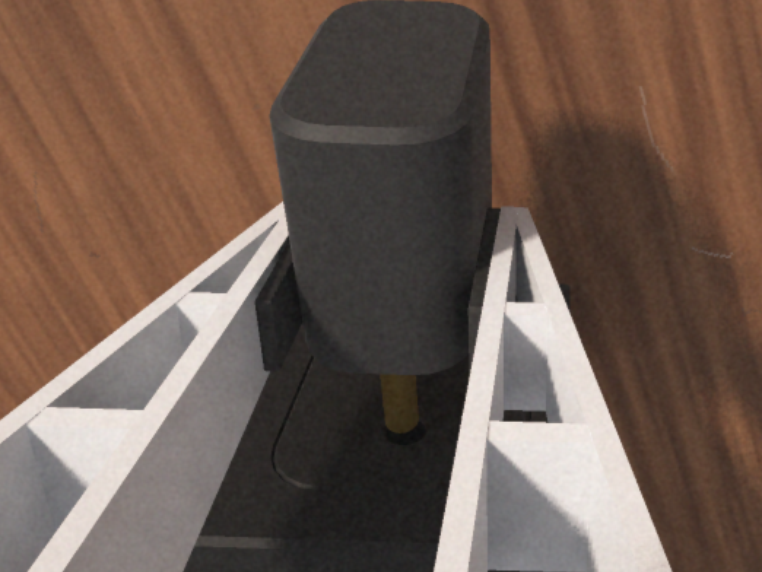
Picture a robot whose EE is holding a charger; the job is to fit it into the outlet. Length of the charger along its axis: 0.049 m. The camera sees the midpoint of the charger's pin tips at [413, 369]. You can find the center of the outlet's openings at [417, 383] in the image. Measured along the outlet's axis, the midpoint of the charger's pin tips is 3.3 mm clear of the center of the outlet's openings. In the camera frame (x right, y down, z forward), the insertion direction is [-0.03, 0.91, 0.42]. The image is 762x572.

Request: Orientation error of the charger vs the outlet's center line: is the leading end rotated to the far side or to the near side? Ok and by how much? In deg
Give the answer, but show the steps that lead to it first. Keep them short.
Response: If it were straight, the charger would be seen about 52° from end-on
It's seen about 45° from end-on
Its rear end leans 52 - 45 = 7° to the near side, so its leading end points to the far side
So: 7° to the far side
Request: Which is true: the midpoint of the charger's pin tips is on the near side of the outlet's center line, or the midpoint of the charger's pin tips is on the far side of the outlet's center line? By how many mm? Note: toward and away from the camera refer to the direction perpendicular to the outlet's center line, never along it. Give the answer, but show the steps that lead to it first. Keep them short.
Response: Leading end at [413, 369], outlet at [417, 383]
Gap along the axis ≈ 3.3 mm
Pushed straight in, it lands at [414, 388]
Its miss has a component of 5.1 px to the near side
Scale that way ≈ 4.54 px/mm
Offset = 5.1 / 4.54 = 1.1 mm
So: 1.1 mm to the near side
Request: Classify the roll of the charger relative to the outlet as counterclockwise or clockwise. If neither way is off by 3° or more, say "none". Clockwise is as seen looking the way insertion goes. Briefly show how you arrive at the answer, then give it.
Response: Across its leading end, its midline runs from [398, 368] to [428, 369]
Matched to the outlet, that would run from [398, 368] to [428, 369]
So it's rolled about 0°
So: none
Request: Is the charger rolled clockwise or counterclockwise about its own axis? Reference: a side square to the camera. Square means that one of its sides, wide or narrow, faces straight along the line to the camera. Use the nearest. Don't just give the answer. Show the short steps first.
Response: Across its leading end, its midline runs from [398, 368] to [428, 369]
Square to the camera, that would run from [398, 371] to [428, 367]
So it's rolled about 12° clockwise
So: Clockwise
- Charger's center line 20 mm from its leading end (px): [405, 257]
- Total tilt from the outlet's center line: 7°
